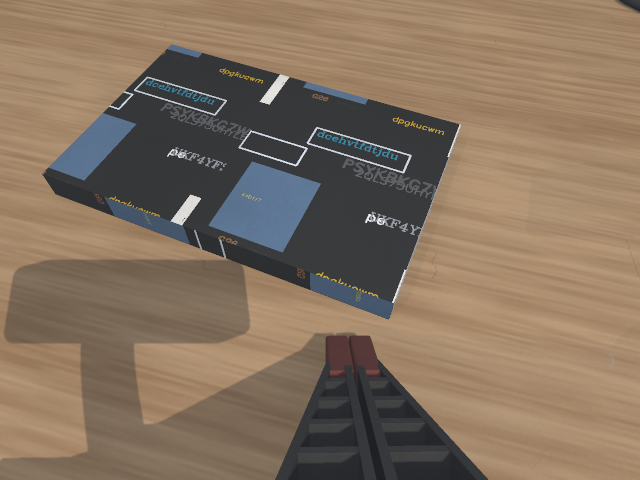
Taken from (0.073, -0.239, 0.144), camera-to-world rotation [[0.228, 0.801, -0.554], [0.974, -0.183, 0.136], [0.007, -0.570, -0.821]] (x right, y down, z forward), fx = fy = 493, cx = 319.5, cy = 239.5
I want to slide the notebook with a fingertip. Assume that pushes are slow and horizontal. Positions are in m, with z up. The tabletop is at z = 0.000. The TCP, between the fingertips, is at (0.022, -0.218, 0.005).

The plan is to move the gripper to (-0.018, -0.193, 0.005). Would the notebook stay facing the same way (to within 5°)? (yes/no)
no
